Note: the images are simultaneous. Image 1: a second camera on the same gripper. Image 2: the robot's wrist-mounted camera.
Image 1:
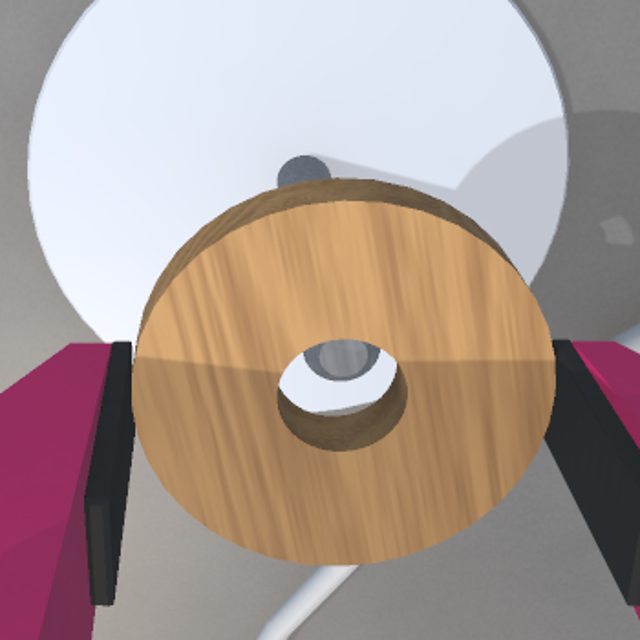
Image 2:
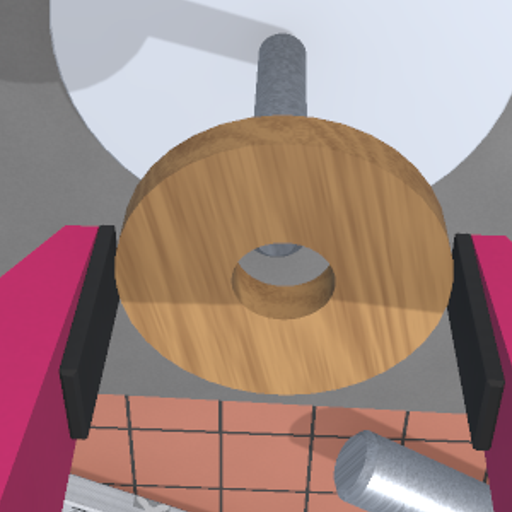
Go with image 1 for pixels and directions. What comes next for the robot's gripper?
It's lined up and straight, so slide it straight on.
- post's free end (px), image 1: (343, 356)
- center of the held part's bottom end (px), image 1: (335, 363)
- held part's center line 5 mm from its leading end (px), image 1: (340, 388)
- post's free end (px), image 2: (276, 241)
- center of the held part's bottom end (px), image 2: (284, 249)
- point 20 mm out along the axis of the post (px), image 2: (272, 348)
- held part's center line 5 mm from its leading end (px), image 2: (283, 274)
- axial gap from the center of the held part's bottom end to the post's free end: 2 mm
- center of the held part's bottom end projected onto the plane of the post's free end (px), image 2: (284, 241)
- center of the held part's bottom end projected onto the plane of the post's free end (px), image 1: (333, 355)
